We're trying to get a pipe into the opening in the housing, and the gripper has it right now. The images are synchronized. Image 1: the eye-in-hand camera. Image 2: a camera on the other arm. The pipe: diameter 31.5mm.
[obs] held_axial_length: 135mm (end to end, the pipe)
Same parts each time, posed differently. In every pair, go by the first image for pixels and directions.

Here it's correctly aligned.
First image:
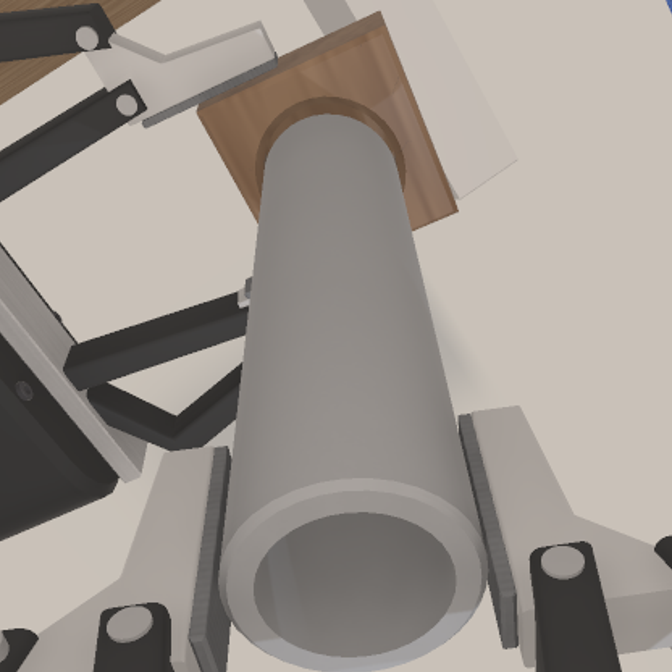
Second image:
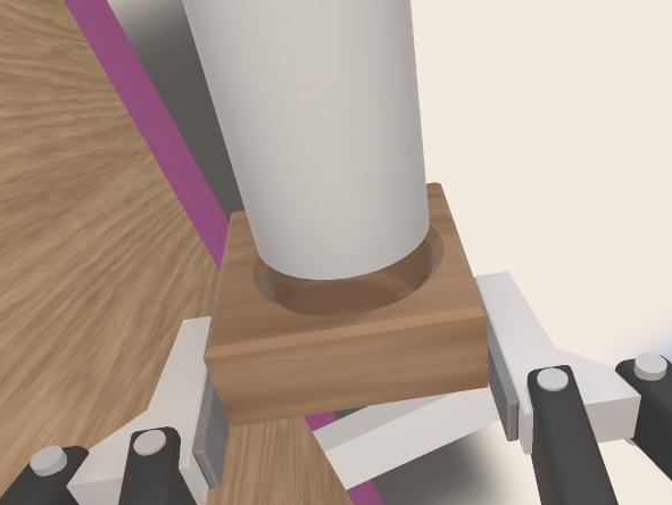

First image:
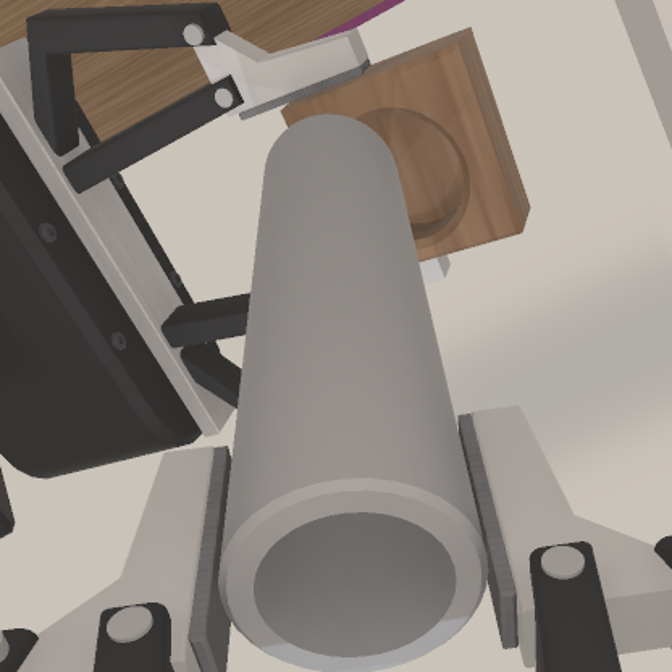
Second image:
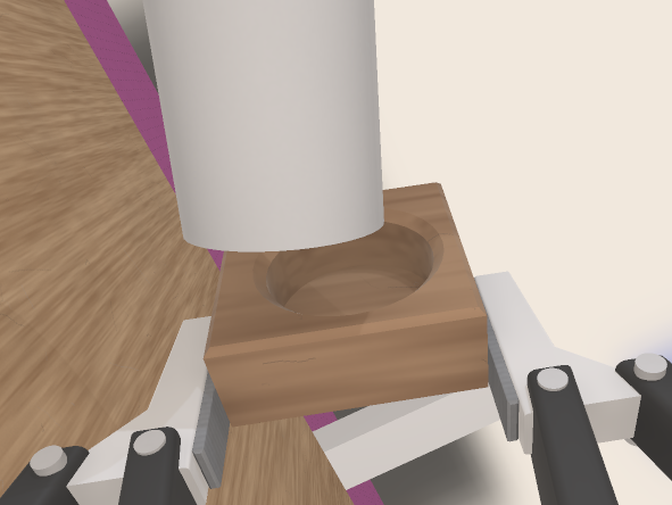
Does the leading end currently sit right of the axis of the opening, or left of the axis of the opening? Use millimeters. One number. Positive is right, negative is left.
-12.7
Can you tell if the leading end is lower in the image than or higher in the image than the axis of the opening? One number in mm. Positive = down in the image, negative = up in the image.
-4.0
